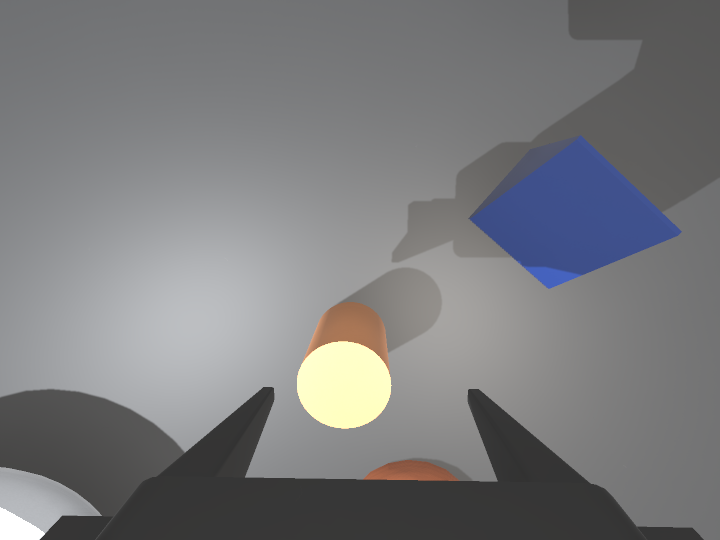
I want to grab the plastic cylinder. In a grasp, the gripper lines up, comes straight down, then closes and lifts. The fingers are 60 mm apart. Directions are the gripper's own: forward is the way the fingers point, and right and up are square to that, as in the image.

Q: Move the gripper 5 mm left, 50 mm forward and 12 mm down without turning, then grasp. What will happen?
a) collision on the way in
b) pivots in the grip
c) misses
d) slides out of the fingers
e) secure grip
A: e

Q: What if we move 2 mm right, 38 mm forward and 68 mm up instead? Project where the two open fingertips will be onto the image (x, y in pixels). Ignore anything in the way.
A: (295, 176) and (456, 175)

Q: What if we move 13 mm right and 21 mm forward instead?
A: (323, 363) and (488, 364)

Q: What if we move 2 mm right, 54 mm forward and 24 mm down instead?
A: (309, 381) and (439, 382)
